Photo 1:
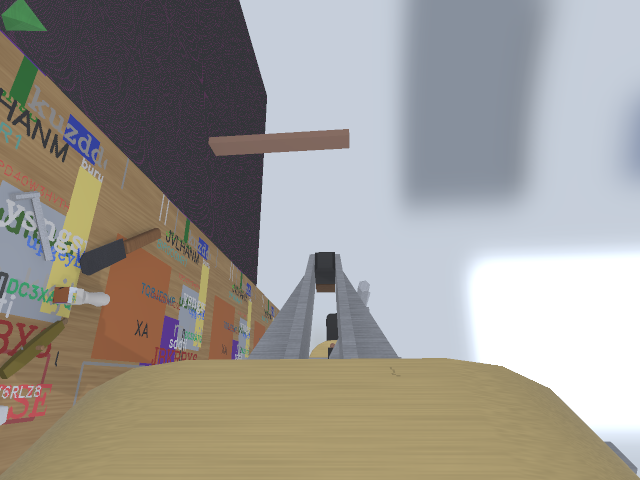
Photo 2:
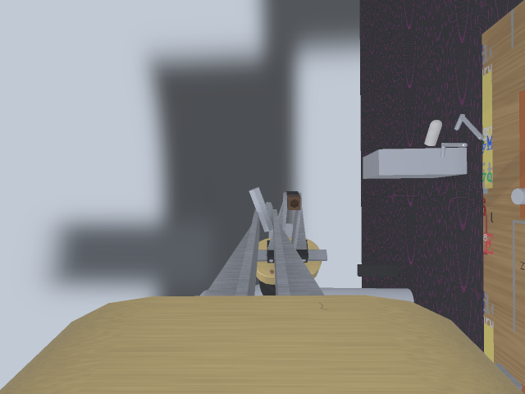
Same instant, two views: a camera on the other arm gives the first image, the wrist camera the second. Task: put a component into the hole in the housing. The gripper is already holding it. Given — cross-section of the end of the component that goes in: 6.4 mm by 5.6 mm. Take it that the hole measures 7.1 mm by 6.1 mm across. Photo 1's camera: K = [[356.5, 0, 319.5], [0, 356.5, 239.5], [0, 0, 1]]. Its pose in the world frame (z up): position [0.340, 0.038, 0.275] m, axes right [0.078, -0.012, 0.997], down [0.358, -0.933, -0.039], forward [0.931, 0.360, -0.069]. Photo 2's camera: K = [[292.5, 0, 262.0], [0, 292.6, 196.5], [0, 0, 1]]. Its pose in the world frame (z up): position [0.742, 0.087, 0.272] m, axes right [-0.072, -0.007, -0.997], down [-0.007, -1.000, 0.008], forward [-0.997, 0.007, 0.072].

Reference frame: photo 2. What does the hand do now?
Swing the component's tail end 4° toward the bottom of the picture, pivoting on its tip. Turn it 20° clockwise, as seen from its tail end. Shift the component 20 mm to the right and 2 mm toward the top of the picture. Then push it straight in.
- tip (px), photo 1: (364, 285)
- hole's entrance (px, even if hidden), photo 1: (325, 283)
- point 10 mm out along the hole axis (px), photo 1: (326, 291)
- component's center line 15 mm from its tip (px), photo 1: (362, 296)
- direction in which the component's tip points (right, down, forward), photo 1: [-0.04, -0.49, -0.87]
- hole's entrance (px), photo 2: (294, 203)
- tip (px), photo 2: (268, 205)
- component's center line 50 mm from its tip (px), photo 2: (267, 220)
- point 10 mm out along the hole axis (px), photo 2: (295, 206)
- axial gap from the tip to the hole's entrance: 0 mm
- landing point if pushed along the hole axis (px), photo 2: (268, 205)
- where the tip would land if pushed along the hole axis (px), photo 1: (364, 285)
